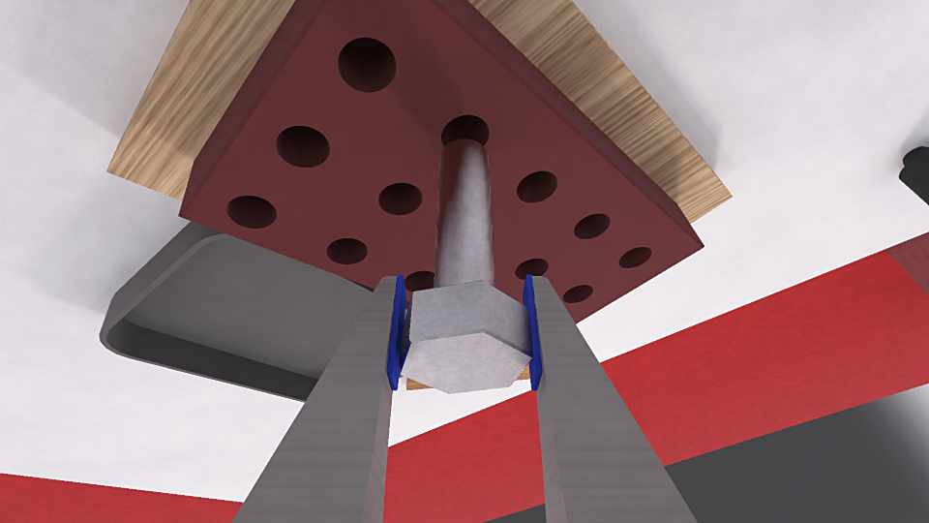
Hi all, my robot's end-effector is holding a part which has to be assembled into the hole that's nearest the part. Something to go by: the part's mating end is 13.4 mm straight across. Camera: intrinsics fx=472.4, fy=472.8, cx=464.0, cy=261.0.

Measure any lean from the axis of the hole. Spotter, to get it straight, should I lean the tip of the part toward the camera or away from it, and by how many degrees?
Toward the camera, 3°
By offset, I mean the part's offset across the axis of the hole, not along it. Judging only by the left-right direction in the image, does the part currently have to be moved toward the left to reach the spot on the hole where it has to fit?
No
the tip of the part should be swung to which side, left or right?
left
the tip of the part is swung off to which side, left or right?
right
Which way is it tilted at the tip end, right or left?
right
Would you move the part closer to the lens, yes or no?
Yes
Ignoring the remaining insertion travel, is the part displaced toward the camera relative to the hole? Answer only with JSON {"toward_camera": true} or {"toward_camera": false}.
{"toward_camera": false}
